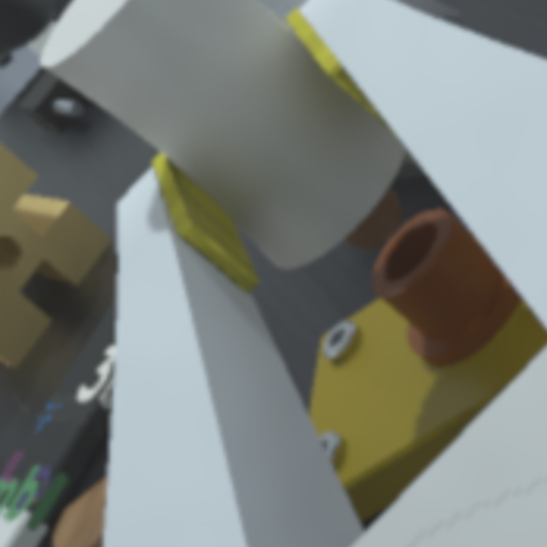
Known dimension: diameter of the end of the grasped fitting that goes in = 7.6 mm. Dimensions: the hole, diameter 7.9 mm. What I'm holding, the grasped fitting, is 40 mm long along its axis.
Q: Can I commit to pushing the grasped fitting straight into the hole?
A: Yes. It's lined up and straight, so guide it straight in.
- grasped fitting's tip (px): (383, 228)
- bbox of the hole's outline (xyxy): [382, 221, 435, 280]
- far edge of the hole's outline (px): (397, 240)
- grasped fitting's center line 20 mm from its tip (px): (249, 111)
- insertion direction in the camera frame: [0.74, 0.66, 0.14]
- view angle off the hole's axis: 65 degrees
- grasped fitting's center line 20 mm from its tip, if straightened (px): (250, 110)
